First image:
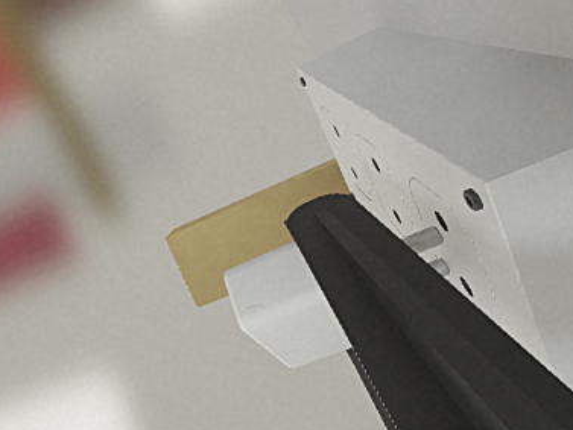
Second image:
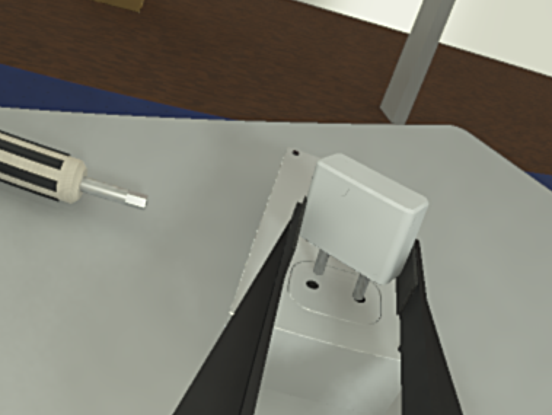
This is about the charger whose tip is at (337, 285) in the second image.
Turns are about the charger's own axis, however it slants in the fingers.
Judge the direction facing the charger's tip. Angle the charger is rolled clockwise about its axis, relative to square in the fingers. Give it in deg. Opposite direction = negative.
-32
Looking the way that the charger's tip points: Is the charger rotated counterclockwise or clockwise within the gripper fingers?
clockwise
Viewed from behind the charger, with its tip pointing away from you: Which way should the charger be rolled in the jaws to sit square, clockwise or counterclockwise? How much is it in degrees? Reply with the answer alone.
counterclockwise, 32°
